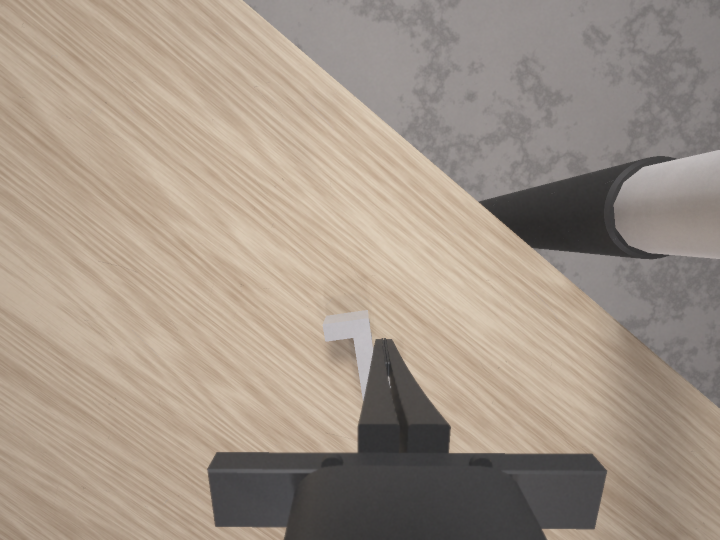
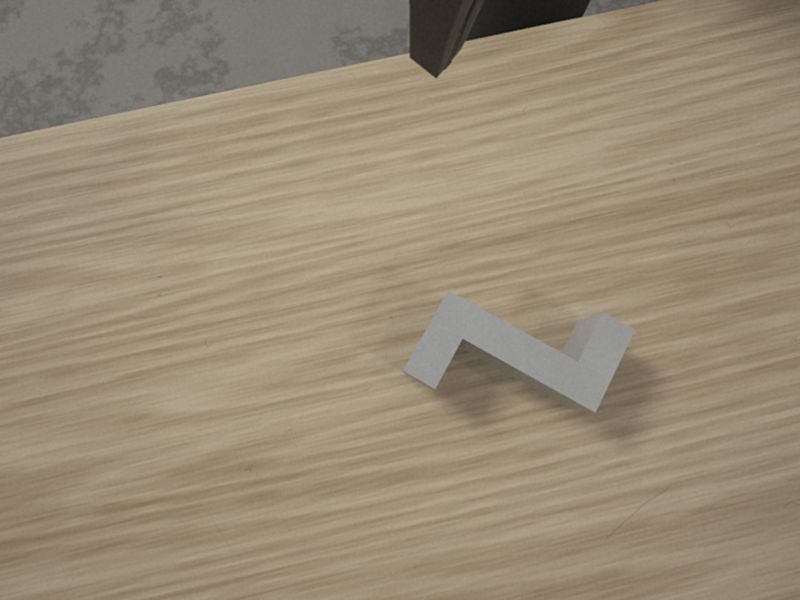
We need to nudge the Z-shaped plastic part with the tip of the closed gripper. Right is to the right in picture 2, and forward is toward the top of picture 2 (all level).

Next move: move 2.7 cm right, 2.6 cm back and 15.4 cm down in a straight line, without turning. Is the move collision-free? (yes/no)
no
